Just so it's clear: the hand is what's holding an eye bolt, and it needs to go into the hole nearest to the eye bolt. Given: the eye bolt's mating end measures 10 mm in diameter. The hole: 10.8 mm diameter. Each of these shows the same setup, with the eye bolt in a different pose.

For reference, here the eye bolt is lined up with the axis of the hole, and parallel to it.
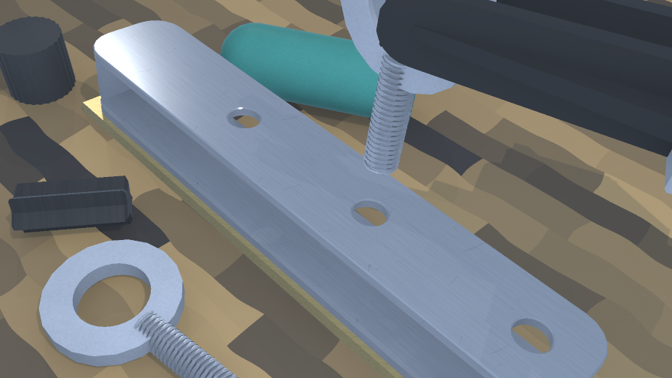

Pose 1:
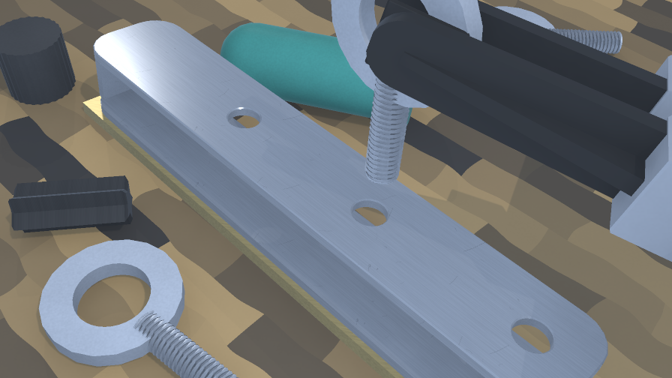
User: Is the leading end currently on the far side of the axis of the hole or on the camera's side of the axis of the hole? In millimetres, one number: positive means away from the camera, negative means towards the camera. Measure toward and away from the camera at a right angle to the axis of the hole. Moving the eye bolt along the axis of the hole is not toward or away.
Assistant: 4.1
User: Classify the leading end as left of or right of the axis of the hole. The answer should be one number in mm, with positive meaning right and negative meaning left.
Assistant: 0.9
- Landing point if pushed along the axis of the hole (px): (375, 203)

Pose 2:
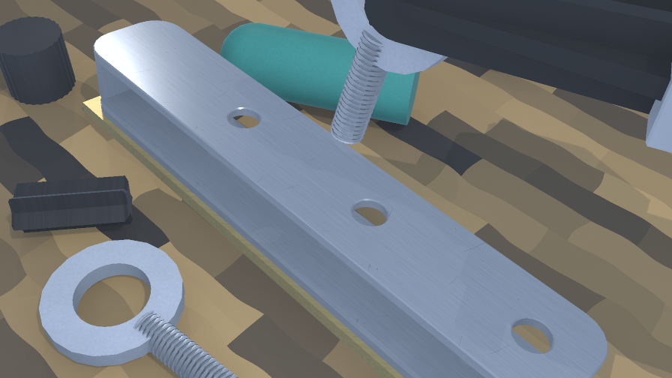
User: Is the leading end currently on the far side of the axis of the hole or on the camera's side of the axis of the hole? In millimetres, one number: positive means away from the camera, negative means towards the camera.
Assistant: 11.2
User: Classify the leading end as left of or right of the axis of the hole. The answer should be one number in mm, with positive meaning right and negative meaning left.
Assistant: -11.0
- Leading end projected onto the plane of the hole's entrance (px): (338, 180)

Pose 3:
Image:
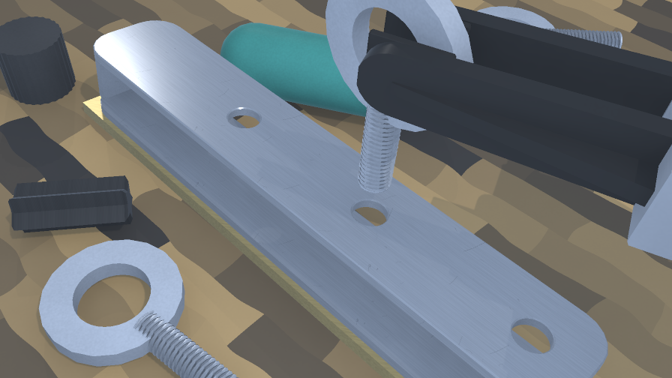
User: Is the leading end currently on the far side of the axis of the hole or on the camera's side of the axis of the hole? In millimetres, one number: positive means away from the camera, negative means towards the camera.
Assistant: 3.8
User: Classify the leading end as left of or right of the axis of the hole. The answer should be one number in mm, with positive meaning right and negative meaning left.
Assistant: -0.7
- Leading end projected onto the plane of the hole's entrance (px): (369, 203)

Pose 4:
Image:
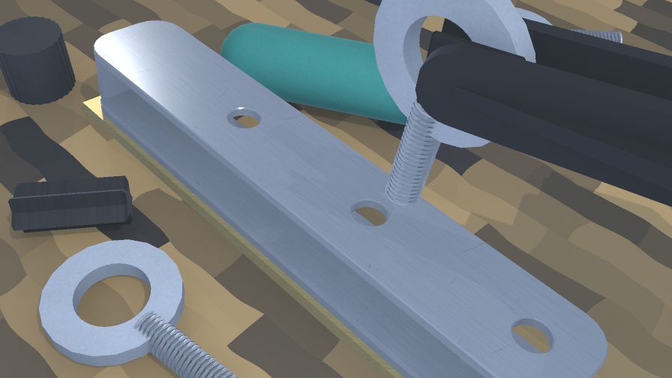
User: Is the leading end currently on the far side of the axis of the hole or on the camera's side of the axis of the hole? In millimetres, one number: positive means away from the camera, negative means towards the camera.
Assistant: -2.5
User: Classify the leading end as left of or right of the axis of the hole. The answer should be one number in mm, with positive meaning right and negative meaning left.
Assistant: 7.6
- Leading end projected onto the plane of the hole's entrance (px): (394, 224)

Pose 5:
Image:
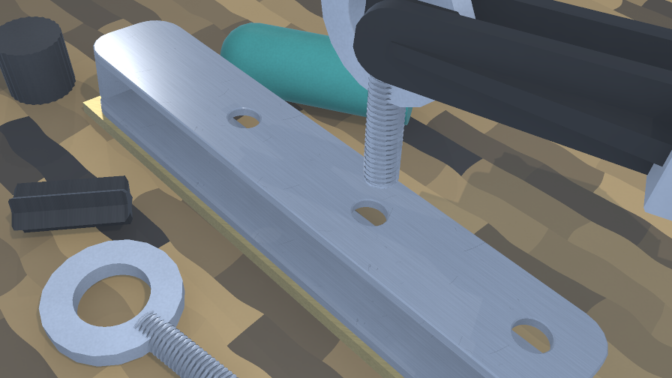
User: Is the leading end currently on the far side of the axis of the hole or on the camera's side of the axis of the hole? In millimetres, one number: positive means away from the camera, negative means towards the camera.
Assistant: -3.8
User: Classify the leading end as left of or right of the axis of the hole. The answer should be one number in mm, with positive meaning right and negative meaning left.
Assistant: 0.9
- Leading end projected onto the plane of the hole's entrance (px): (371, 221)

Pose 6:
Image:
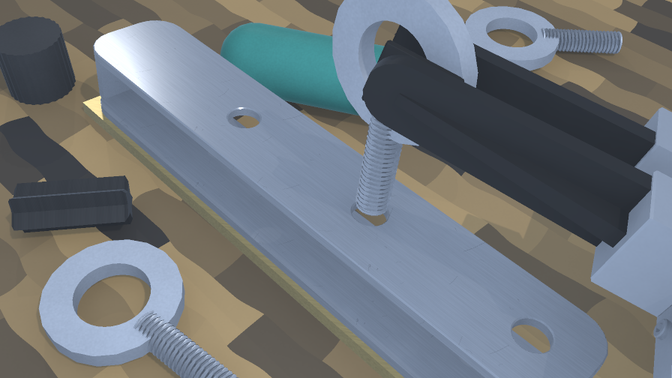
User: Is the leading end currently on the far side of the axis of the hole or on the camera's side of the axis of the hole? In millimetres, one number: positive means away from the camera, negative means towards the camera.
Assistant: 0.2
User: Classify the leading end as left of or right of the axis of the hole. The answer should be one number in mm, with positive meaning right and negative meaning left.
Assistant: 0.0
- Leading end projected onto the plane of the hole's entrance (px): (370, 211)

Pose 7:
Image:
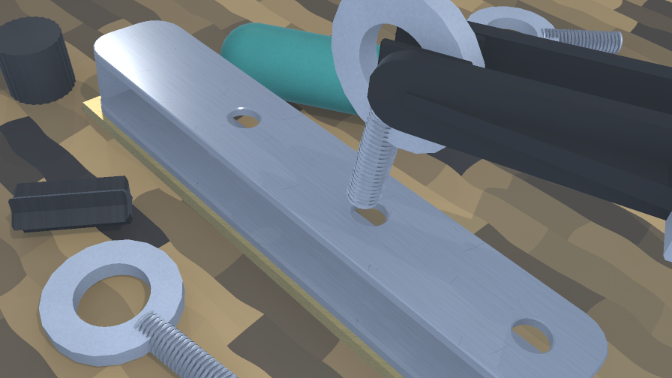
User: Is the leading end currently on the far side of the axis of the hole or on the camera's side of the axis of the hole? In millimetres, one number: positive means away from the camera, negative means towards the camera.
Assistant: -3.5
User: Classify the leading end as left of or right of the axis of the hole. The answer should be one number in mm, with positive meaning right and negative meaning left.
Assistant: -2.9
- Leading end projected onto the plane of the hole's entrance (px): (358, 218)
